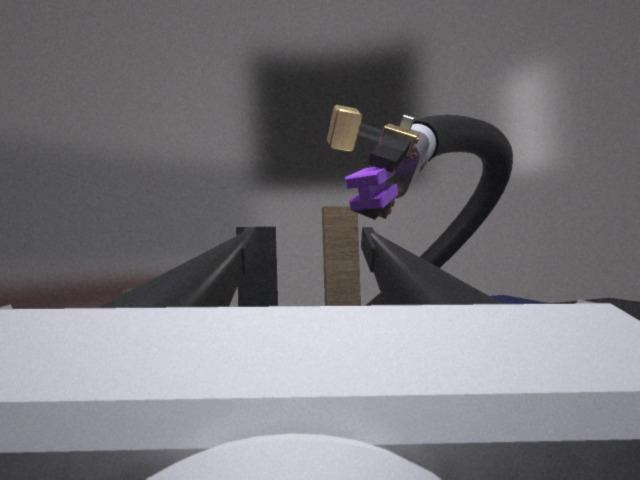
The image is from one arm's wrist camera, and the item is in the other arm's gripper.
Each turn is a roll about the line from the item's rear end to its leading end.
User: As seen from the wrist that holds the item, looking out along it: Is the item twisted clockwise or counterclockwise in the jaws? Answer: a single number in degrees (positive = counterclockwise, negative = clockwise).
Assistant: -28.4
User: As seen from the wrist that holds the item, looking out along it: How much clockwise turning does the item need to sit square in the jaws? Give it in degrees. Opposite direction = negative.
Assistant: -28.4
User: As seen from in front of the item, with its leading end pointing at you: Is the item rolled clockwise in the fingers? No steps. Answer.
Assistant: no
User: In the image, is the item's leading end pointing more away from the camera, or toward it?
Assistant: toward
